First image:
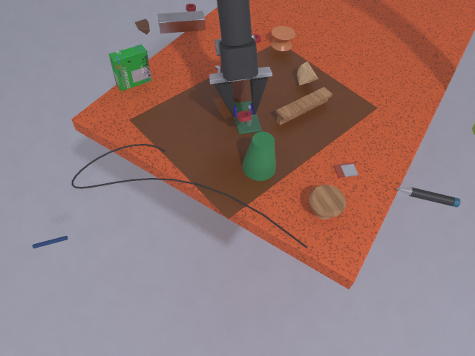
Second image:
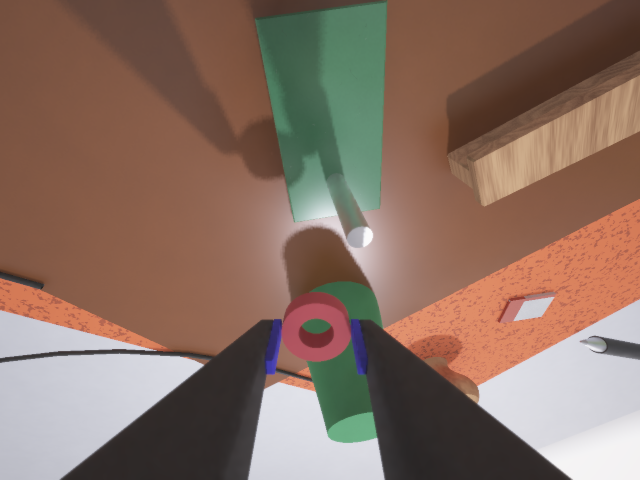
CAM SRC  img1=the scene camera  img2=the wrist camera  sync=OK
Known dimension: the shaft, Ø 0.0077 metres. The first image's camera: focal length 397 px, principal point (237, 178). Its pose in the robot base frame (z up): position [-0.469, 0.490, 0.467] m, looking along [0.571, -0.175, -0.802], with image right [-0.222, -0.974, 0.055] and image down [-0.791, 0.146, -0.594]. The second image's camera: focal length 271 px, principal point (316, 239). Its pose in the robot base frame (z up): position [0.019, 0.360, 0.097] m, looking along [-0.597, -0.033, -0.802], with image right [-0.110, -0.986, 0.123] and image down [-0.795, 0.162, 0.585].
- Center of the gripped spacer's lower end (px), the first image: (244, 118)
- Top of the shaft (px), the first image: (250, 106)
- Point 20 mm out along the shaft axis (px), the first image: (251, 97)
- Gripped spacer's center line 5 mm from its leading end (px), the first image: (244, 115)
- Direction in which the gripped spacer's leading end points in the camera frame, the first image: [0.10, 0.79, 0.60]
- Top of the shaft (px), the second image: (359, 237)
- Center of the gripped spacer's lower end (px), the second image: (316, 319)
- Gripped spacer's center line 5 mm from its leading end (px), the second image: (316, 329)
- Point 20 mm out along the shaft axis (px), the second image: (381, 287)
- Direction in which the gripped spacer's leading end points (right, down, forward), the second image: [0.00, -0.33, 0.94]
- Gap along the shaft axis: 5 mm
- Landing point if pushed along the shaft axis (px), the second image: (314, 308)
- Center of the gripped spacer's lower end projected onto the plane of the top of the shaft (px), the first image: (244, 120)
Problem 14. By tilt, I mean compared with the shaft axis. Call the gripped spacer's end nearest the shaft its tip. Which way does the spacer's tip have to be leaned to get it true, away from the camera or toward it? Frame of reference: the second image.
Toward
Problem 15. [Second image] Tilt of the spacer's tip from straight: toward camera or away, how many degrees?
Away, 18°
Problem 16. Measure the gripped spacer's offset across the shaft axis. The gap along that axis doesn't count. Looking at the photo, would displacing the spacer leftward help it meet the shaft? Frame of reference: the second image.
No
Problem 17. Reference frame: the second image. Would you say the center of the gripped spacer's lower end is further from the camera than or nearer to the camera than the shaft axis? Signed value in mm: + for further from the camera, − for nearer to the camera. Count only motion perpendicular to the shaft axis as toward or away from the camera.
26
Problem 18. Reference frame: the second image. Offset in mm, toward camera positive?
-26 mm
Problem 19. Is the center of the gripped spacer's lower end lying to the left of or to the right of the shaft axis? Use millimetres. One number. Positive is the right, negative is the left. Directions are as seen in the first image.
-7
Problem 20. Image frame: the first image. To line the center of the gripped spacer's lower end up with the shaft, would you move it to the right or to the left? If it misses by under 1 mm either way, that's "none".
Right
